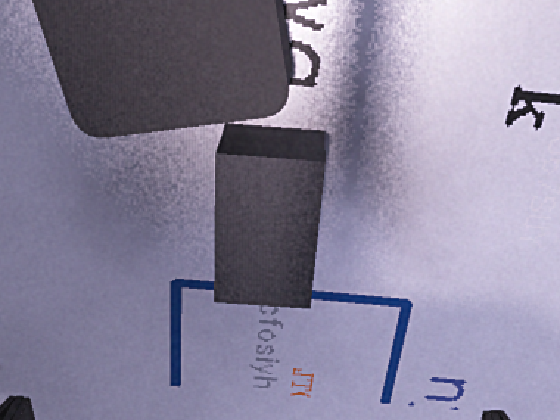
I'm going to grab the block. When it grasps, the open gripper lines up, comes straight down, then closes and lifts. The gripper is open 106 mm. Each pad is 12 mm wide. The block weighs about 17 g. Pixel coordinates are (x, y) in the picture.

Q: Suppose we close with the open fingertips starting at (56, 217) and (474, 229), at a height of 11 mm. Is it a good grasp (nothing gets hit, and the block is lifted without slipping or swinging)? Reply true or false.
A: true
